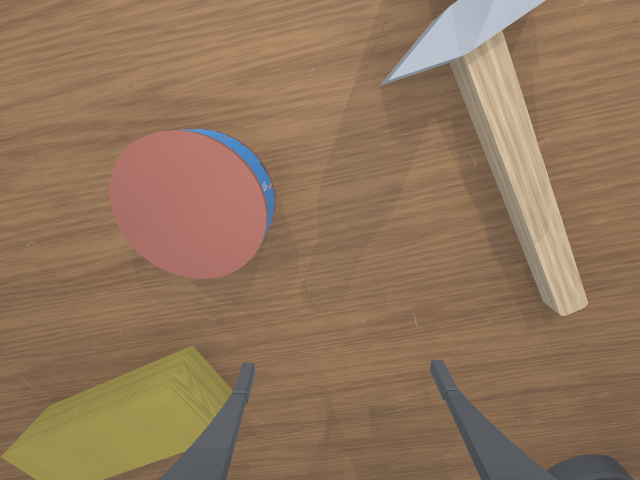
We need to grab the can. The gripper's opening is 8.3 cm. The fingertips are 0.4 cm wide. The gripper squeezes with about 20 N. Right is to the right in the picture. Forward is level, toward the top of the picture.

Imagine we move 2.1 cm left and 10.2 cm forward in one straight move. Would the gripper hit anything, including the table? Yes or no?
No

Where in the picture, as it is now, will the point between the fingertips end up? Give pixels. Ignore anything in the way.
[287, 137]

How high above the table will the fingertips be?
8.5 cm

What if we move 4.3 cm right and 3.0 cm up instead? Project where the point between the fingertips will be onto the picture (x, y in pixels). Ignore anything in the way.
[465, 432]

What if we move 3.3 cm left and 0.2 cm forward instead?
[273, 363]

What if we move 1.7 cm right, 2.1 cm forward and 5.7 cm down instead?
[362, 268]

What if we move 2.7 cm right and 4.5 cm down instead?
[379, 306]
